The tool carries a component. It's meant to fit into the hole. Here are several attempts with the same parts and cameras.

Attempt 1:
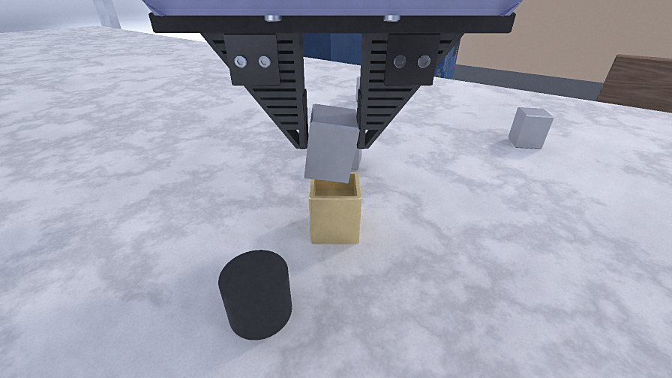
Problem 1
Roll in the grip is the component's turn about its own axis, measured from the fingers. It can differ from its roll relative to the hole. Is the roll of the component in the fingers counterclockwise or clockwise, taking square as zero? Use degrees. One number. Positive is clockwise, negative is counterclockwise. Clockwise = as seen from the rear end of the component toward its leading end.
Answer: +0.3
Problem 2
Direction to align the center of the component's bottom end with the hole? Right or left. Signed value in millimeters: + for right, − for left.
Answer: +3.9
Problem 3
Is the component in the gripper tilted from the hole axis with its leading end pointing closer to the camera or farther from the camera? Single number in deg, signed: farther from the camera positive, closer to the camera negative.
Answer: +4.1
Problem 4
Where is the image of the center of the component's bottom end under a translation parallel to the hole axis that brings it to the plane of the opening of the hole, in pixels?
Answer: (326, 187)
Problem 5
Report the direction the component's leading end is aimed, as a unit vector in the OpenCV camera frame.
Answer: [-0.14, 0.80, 0.58]

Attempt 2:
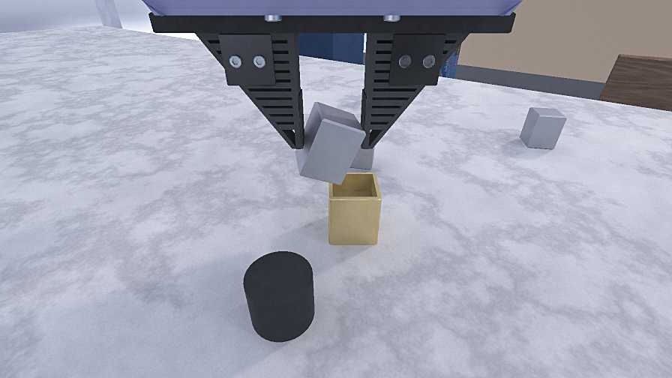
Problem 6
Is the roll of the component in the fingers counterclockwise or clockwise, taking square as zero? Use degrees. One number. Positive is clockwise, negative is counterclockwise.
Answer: -11.9
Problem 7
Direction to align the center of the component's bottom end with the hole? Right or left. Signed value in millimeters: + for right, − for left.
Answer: +16.8
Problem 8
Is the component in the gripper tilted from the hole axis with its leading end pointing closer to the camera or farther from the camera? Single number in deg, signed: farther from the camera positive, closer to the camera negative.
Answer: -1.9
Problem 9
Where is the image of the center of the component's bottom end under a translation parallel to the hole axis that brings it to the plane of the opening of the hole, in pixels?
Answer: (317, 188)
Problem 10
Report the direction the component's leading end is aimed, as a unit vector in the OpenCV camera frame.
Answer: [-0.38, 0.80, 0.47]

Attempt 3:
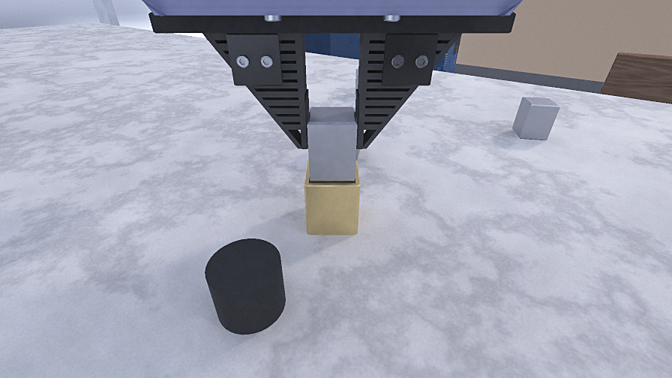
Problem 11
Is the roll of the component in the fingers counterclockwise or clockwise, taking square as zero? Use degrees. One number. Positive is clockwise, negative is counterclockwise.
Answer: 0.0
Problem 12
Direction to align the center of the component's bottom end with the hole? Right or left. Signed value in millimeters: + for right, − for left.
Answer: 0.0
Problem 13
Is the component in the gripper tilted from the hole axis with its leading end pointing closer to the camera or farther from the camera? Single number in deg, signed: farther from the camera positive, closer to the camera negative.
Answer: 0.0
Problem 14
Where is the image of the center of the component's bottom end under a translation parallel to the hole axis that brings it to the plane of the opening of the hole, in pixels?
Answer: (332, 171)
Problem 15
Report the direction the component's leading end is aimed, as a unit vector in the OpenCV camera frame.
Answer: [0.00, 0.85, 0.53]

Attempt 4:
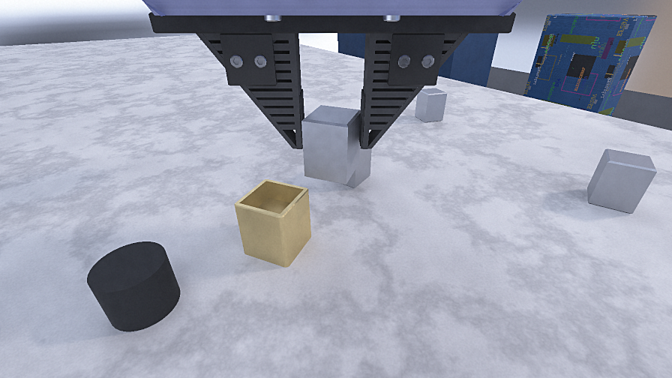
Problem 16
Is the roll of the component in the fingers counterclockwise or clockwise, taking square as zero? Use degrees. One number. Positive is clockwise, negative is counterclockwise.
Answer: +20.2
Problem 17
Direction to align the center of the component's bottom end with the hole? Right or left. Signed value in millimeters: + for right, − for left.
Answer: -26.7
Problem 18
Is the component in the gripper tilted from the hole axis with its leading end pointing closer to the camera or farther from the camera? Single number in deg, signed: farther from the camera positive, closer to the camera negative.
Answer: +2.0
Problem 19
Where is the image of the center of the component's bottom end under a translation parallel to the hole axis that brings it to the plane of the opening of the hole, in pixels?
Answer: (332, 183)
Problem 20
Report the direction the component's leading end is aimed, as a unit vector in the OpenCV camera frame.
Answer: [0.00, 0.85, 0.53]

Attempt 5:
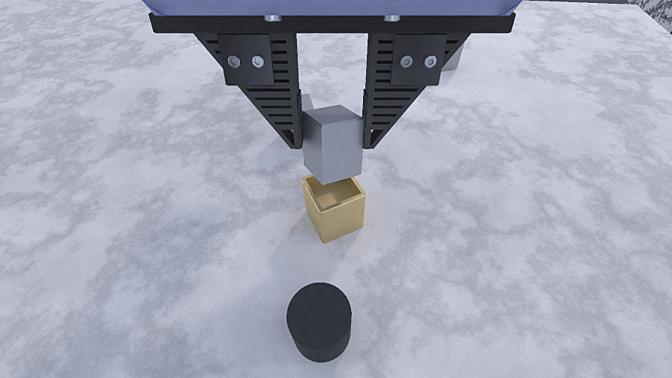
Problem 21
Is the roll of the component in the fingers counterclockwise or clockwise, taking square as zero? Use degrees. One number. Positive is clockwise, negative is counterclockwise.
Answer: -28.2
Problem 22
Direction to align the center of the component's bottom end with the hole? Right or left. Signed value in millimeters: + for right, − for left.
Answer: +0.1
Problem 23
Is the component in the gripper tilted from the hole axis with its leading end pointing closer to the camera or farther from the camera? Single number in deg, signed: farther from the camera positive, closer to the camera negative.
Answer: -16.5
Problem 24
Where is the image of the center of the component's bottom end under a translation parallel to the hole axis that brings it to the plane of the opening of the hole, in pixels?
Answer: (332, 185)
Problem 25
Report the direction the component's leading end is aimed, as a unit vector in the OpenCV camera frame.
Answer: [0.00, 0.85, 0.53]

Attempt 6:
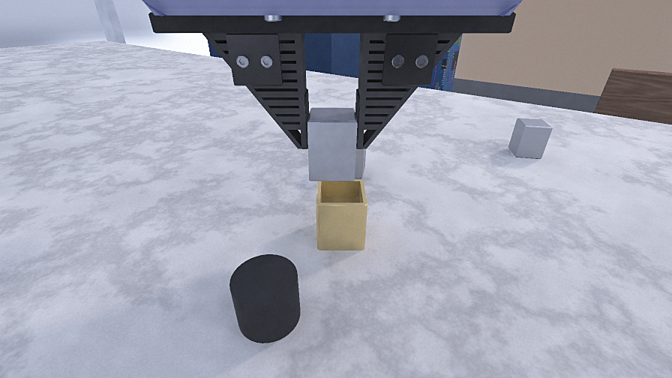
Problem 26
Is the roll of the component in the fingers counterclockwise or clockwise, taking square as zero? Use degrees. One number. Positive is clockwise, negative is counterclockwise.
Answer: 0.0
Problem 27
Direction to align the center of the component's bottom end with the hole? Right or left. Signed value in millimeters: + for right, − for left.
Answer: +4.4
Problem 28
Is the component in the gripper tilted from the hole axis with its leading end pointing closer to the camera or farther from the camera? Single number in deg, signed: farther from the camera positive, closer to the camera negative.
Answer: -1.6
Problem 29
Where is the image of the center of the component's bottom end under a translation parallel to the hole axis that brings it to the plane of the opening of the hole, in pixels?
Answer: (331, 198)
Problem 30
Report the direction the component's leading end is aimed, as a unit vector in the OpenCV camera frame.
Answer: [-0.01, 0.88, 0.47]

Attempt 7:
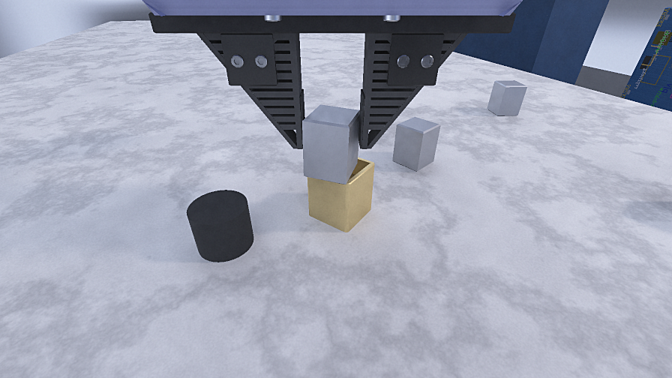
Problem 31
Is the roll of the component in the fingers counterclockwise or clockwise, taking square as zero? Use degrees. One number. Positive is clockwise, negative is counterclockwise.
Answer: +18.3
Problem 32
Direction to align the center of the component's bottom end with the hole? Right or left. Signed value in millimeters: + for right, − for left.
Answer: +4.4
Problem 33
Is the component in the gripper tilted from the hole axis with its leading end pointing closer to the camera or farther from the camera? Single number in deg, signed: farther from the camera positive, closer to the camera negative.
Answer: +1.0
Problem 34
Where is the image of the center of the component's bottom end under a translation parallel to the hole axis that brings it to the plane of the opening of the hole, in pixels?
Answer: (331, 171)
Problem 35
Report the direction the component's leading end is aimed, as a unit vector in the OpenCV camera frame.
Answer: [-0.03, 0.84, 0.55]

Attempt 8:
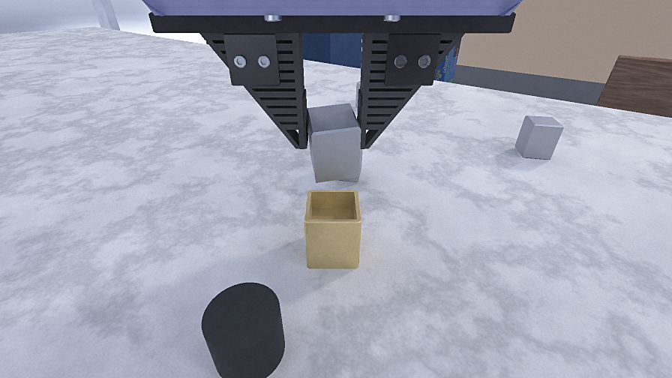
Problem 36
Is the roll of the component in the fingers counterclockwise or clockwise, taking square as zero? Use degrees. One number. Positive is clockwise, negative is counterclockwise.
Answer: -9.9
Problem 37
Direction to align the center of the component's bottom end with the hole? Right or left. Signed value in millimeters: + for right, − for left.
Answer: -0.4
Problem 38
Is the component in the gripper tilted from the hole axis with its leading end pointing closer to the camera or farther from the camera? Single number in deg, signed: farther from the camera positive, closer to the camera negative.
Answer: +12.6
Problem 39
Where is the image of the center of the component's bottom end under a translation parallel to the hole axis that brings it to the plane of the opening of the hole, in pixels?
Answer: (333, 187)
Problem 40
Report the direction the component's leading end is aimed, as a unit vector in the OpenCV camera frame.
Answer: [0.03, 0.71, 0.70]
